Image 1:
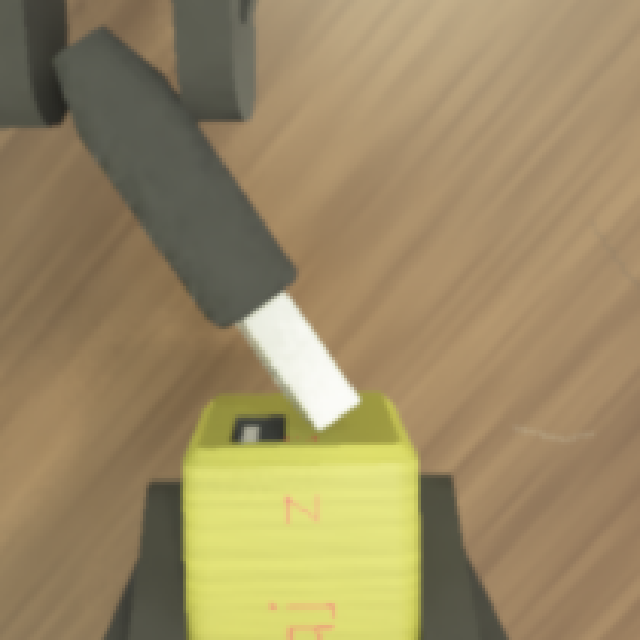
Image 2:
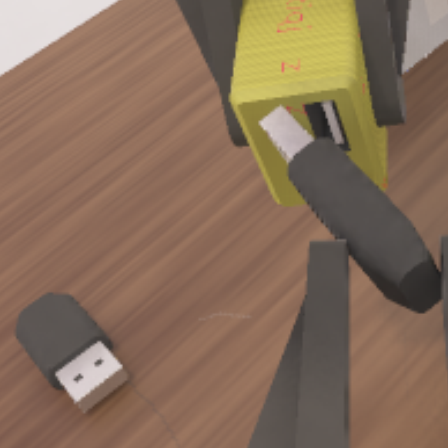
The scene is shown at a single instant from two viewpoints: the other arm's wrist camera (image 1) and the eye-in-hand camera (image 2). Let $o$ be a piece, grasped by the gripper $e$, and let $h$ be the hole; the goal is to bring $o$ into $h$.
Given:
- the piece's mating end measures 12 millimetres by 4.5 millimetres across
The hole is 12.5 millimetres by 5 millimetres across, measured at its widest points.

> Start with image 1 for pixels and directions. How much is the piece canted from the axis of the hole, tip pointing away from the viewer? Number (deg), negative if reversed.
4

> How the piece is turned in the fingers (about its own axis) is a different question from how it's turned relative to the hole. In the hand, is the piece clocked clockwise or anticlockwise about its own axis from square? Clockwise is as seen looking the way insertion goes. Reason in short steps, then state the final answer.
Across its tip, its midline runs from (307, 421) to (347, 392)
Square in the fingers, that would run from (307, 418) to (347, 394)
So it's rolled about 22° anticlockwise
=> Anticlockwise

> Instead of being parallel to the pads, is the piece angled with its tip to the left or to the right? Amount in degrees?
Right, 31°

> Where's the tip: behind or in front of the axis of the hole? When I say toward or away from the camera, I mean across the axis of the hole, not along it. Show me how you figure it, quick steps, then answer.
Image 1: tip at (327, 406), hole at (259, 428)
Image 2: tip at (285, 136), hole at (327, 128)
Let g be the gap along the axis, d the offset away from image 1's camera, and s the offset to the right in image 1
s ≈ 6.3 mm
In image 1 it looks 1.7 mm out along the axis: 0.98 g + 0.2 d - 0.01 s = 1.7
In image 2 it looks 1.4 mm out along the axis: 0.74 g + 0.65 d + 0.17 s = 1.4
Solving: g = 2.2 mm, d = -2.0 mm
=> In front

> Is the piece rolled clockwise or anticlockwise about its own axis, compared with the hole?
Anticlockwise

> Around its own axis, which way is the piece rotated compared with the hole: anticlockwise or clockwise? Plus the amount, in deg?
Anticlockwise, 10°

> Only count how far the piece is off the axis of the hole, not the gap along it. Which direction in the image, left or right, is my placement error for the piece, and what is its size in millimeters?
Right, 6.3 mm

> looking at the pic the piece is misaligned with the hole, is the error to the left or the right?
to the right
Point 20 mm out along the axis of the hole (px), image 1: (254, 212)
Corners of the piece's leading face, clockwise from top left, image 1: (296, 411), (334, 384), (361, 401), (319, 432)
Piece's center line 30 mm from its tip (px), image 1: (136, 131)
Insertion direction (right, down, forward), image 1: [0.02, 0.99, 0.10]
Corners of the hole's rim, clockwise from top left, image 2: (302, 104), (334, 99), (351, 151), (321, 155)
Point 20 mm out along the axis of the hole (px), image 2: (324, 230)
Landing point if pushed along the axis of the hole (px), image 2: (286, 125)
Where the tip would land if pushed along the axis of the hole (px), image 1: (327, 430)
